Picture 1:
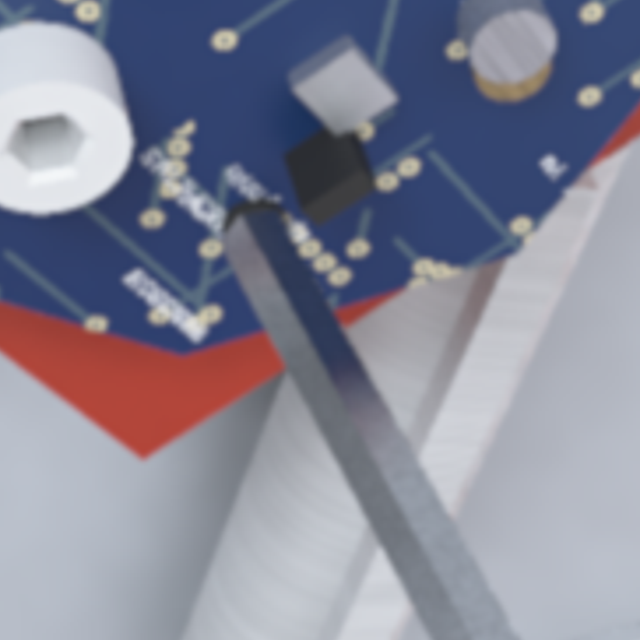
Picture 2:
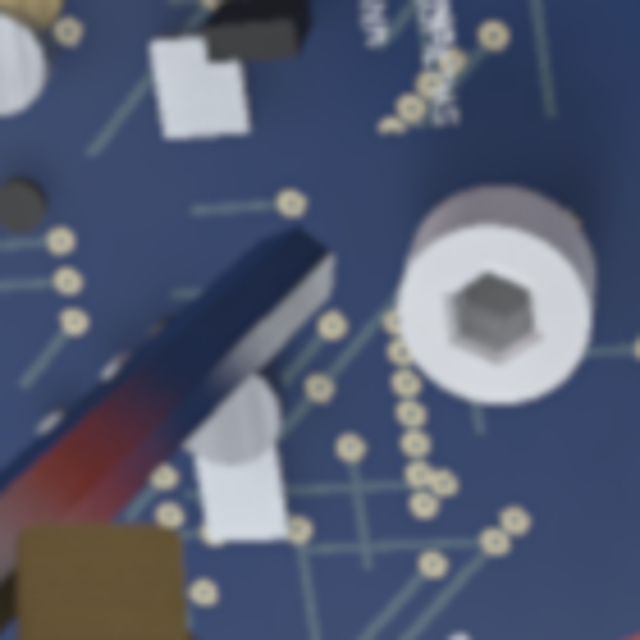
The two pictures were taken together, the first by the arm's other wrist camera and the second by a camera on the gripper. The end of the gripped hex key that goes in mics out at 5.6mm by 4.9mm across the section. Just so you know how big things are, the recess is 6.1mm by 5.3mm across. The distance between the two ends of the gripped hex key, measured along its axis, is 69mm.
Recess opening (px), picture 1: (47, 148)
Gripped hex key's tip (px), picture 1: (253, 234)
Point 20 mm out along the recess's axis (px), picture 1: (81, 322)
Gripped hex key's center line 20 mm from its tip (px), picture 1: (352, 415)
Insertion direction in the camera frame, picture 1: [-0.32, -0.65, 0.69]
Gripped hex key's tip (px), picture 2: (296, 266)
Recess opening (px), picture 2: (493, 315)
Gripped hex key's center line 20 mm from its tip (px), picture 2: (201, 356)
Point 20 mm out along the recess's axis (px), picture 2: (467, 442)
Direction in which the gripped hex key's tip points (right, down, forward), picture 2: [0.37, -0.13, 0.92]
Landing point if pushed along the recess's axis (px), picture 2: (320, 202)
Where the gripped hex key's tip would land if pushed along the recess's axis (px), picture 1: (226, 140)
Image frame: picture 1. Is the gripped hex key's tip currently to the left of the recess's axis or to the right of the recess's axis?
Right
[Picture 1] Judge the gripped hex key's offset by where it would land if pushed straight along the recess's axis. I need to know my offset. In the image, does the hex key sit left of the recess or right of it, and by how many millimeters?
Right of it, 13 mm
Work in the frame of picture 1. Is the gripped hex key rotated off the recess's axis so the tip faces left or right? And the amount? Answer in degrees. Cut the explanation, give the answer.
9.1° left
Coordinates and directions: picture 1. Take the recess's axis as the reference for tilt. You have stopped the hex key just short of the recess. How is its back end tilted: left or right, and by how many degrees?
Right, 9.1°
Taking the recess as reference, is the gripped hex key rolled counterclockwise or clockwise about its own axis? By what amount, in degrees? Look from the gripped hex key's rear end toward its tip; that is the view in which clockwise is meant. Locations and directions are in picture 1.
11.9° clockwise
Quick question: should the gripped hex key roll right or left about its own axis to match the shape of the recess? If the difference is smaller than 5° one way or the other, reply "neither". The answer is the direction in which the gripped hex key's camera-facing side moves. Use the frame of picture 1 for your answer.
Left
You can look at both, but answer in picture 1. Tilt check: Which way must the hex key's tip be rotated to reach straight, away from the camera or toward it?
The tip must be rotated 3.1° away from the camera.
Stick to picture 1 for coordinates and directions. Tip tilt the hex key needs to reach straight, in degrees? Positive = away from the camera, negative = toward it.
+3.1°
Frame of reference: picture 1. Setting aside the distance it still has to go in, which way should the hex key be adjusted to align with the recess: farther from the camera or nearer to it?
Nearer
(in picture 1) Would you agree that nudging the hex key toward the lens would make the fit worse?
No
